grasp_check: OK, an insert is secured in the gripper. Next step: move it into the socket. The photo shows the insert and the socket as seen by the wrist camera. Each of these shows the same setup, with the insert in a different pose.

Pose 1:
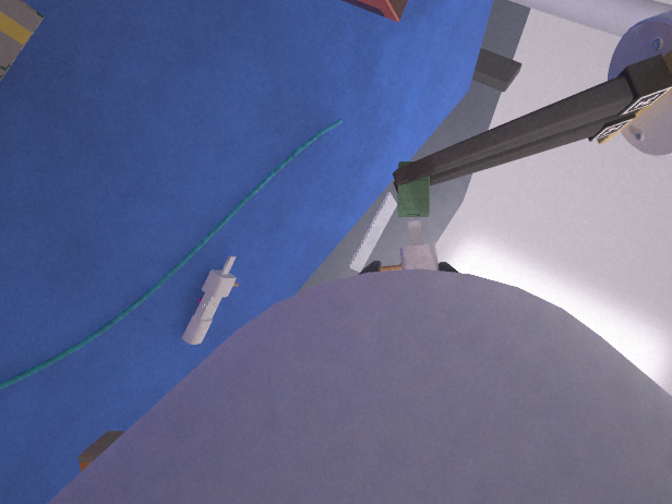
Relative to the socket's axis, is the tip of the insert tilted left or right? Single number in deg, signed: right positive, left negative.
-7
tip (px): (414, 221)
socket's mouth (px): (413, 214)
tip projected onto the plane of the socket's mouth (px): (414, 215)
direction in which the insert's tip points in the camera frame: [-0.11, -0.95, 0.28]

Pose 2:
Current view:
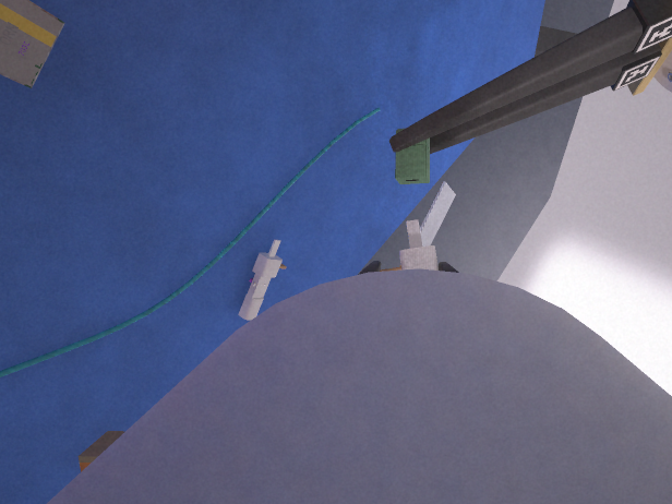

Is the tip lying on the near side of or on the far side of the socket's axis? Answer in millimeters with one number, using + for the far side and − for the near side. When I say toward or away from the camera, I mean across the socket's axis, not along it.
-1.1

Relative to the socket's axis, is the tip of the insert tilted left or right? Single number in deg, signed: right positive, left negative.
-10
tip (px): (412, 220)
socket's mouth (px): (412, 180)
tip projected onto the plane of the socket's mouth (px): (412, 179)
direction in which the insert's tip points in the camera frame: [-0.15, -0.98, 0.16]

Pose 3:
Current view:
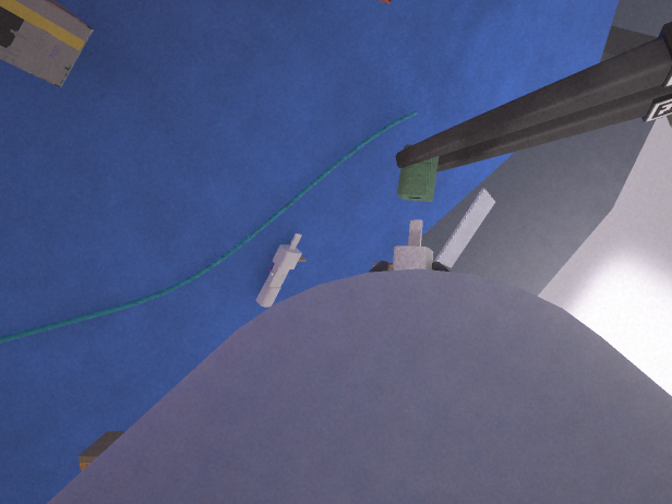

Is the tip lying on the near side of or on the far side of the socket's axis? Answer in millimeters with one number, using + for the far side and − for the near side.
+0.5

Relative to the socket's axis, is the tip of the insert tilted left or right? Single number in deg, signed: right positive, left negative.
-3
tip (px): (416, 220)
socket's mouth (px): (414, 197)
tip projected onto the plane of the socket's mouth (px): (419, 198)
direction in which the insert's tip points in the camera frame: [0.09, -0.98, 0.20]

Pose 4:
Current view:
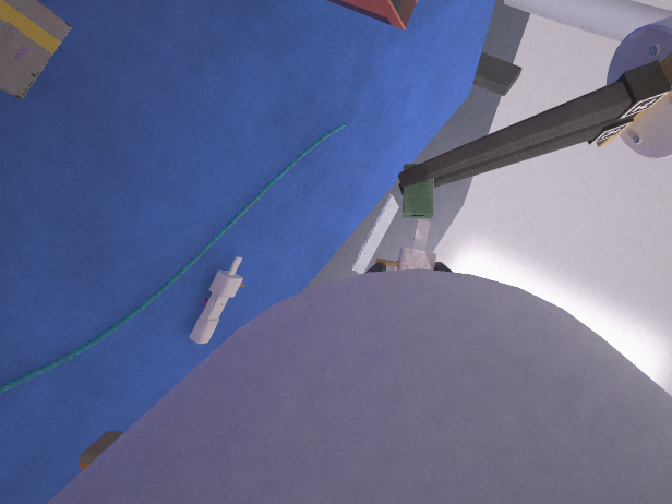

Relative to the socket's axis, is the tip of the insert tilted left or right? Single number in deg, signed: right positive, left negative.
+10
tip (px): (424, 220)
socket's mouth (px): (418, 215)
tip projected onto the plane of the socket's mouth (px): (424, 210)
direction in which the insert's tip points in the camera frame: [0.19, -0.98, 0.04]

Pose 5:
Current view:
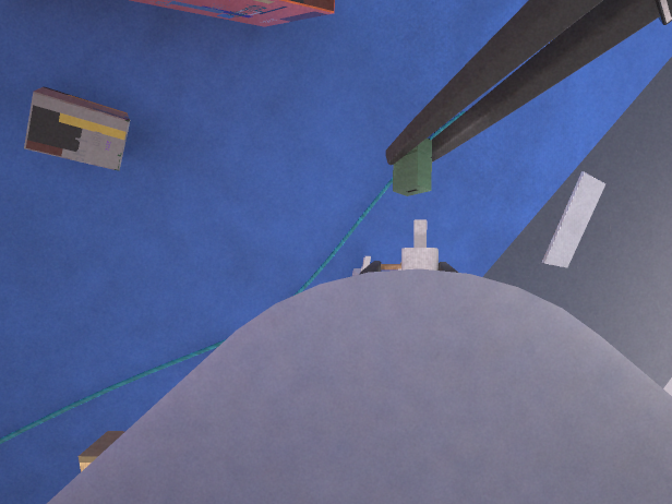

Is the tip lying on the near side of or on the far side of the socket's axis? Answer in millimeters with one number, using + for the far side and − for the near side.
+6.6

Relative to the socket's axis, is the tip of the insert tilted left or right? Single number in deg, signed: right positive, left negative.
0
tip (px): (420, 220)
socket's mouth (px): (411, 190)
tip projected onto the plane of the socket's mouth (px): (420, 195)
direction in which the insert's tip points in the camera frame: [0.02, -0.99, 0.14]

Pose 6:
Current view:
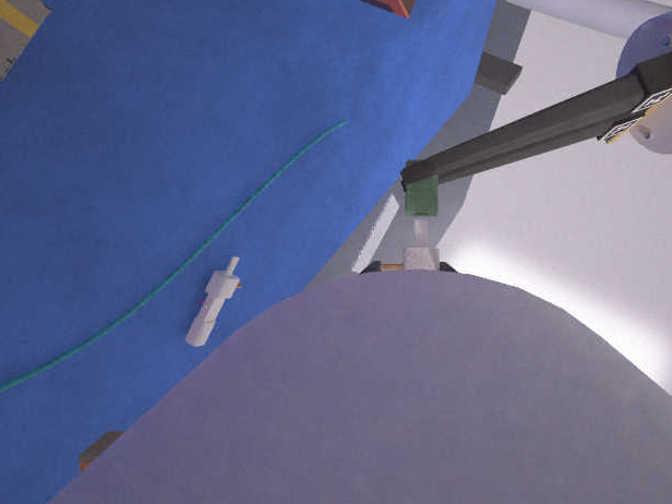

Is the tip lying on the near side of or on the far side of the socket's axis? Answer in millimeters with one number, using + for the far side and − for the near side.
0.0

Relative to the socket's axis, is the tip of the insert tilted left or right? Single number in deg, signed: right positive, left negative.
0
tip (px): (421, 220)
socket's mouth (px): (421, 213)
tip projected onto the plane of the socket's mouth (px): (421, 213)
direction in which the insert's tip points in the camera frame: [0.02, -0.99, 0.14]

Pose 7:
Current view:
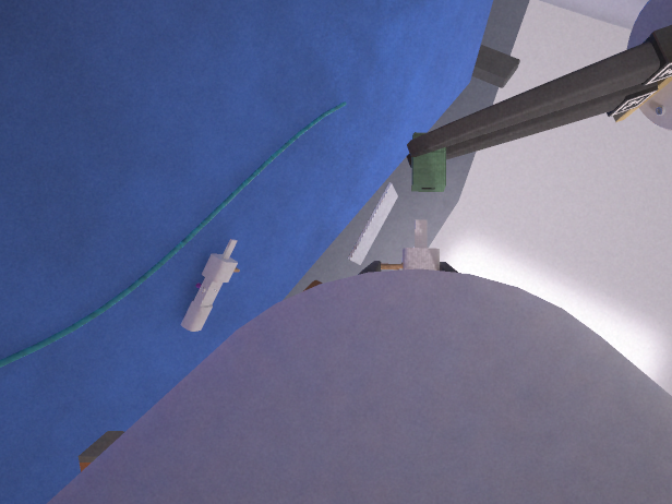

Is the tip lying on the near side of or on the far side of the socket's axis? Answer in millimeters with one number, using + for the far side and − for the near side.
+7.2

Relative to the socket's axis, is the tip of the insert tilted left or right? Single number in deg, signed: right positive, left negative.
0
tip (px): (420, 220)
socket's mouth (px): (428, 188)
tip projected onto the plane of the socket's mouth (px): (421, 193)
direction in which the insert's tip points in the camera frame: [0.02, -0.99, 0.13]

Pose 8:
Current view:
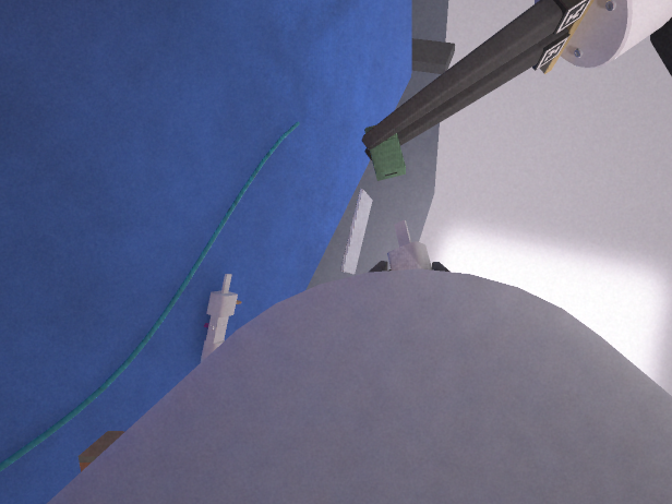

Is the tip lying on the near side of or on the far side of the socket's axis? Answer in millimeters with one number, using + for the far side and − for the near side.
-2.4

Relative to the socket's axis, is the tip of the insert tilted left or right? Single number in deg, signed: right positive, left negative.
0
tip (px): (399, 222)
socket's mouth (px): (391, 174)
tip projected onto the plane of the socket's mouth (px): (387, 173)
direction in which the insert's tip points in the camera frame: [-0.23, -0.92, 0.31]
